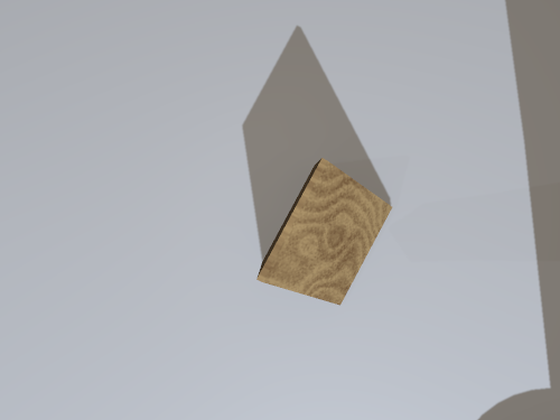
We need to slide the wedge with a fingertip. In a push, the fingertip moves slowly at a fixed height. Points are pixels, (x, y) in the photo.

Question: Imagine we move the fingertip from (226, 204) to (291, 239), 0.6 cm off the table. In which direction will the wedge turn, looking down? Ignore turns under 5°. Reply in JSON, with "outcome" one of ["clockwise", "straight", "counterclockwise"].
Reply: {"outcome": "counterclockwise"}

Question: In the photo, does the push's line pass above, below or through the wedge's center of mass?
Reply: Below it

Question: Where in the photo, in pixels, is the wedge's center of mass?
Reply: (318, 230)

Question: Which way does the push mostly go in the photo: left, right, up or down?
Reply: right
